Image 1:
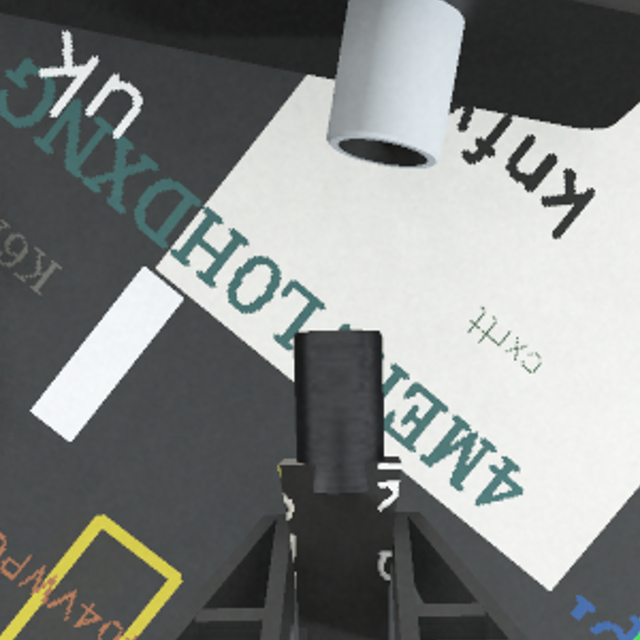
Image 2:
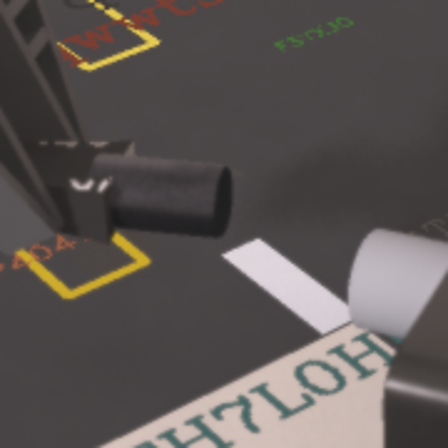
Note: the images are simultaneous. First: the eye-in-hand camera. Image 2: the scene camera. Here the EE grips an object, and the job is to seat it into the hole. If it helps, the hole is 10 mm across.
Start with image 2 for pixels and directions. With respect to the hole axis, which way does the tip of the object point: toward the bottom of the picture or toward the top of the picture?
Up
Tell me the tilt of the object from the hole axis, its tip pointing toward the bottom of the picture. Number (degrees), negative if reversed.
-7
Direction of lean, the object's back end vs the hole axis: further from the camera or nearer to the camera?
Nearer
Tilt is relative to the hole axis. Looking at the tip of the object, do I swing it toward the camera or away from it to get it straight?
Toward
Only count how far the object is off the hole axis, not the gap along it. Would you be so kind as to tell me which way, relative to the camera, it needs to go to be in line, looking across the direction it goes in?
Away from the camera
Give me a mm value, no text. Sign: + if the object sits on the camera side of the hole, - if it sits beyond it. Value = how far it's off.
2
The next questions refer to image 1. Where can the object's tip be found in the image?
(337, 332)
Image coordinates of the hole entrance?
(382, 153)
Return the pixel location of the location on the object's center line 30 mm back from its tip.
(344, 608)
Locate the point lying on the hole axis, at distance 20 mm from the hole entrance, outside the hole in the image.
(351, 335)
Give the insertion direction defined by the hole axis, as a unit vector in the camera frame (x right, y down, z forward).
[0.17, -0.98, -0.12]
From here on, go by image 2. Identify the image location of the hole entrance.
(366, 277)
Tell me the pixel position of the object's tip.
(223, 201)
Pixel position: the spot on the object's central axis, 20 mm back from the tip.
(74, 187)
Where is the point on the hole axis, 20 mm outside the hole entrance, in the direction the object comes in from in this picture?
(222, 245)
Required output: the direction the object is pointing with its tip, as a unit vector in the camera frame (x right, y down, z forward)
[0.98, 0.11, -0.18]
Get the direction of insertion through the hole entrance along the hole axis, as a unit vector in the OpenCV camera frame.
[0.92, 0.22, -0.32]
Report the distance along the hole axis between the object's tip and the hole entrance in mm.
20 mm
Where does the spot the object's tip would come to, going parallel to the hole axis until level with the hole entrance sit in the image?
(370, 233)
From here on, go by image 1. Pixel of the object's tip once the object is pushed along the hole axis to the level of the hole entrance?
(370, 137)
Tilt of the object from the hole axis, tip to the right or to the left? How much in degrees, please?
Left, 11°
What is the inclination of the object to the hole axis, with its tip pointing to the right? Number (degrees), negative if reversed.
-11
